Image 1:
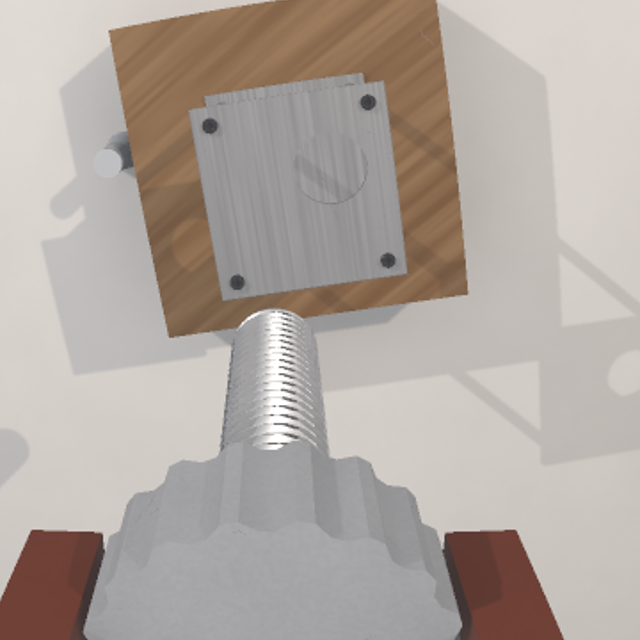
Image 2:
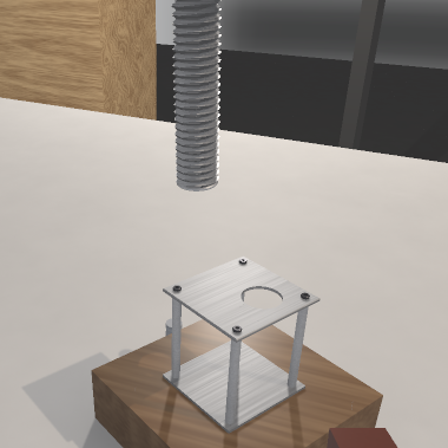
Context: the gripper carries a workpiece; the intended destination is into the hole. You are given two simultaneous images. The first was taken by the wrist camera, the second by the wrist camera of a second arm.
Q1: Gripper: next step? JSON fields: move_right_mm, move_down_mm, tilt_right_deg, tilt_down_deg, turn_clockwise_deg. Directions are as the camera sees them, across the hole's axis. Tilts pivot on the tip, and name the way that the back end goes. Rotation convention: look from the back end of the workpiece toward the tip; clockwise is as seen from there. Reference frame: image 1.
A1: {"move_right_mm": 16.4, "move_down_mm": -31.3, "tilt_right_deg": 0, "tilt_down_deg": -2, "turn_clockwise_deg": 0}
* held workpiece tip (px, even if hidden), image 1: (274, 346)
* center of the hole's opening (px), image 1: (330, 168)
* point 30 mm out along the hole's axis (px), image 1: (338, 186)
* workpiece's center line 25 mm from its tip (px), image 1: (274, 396)
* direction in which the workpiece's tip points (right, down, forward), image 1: [0.00, -0.41, 0.91]
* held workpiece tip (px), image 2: (197, 183)
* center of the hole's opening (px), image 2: (261, 297)
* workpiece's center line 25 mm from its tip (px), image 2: (197, 129)
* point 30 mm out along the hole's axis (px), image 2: (267, 245)
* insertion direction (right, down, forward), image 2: [0.01, 0.84, 0.54]
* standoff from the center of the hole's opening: 63 mm
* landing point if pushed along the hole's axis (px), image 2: (193, 297)
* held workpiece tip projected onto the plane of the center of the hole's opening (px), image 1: (274, 271)
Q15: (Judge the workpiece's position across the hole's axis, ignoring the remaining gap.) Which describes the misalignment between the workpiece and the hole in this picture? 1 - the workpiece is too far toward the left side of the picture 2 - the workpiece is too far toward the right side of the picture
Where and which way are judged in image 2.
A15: 1
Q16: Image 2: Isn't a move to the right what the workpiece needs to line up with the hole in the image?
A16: Yes
